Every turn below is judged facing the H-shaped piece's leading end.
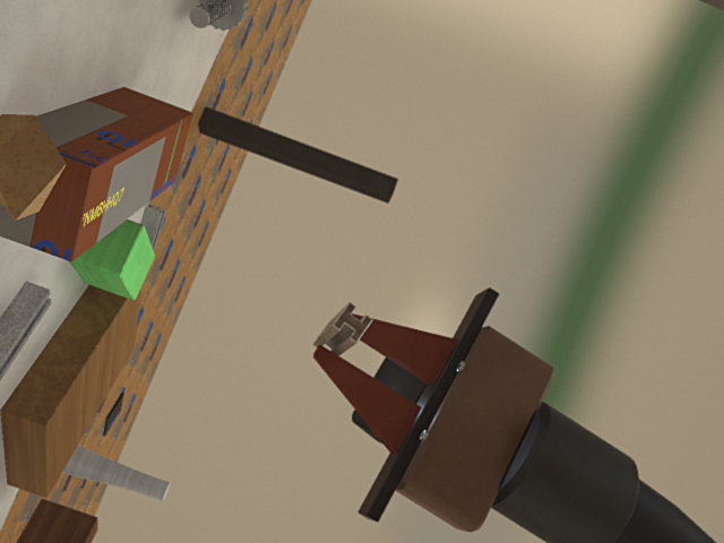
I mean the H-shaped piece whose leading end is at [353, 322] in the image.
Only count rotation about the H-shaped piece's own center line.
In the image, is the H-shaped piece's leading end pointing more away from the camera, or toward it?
Toward
